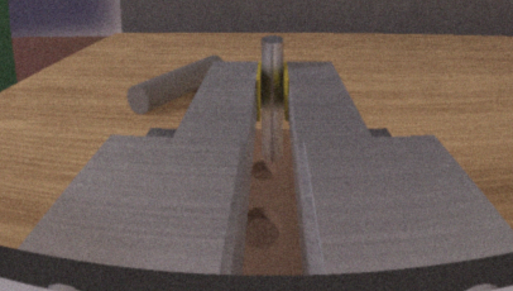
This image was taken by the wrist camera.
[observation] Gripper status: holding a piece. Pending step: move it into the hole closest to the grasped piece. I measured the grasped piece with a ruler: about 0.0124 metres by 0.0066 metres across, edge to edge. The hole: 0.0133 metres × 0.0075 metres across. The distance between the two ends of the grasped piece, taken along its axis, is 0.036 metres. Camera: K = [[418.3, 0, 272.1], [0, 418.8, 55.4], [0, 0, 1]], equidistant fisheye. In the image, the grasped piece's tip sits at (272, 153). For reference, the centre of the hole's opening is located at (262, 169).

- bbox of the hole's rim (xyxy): [251, 160, 274, 179]
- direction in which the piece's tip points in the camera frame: [0.00, 0.97, 0.23]
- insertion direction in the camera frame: [0.00, 0.97, 0.23]
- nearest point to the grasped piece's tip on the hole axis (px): (262, 151)
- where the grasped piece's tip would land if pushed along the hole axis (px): (272, 171)
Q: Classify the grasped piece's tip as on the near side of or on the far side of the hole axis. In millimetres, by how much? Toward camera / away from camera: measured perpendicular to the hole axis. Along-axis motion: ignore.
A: near side, 1.2 mm
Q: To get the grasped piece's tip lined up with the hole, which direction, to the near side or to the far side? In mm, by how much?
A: far side, 1.2 mm
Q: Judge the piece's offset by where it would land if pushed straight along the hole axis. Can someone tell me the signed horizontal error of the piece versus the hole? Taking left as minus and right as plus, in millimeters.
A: +3.1 mm
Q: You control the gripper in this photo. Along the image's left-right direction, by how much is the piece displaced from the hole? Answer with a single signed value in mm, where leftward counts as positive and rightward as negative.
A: -3.1 mm
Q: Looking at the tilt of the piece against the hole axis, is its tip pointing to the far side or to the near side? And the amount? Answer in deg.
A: 0°
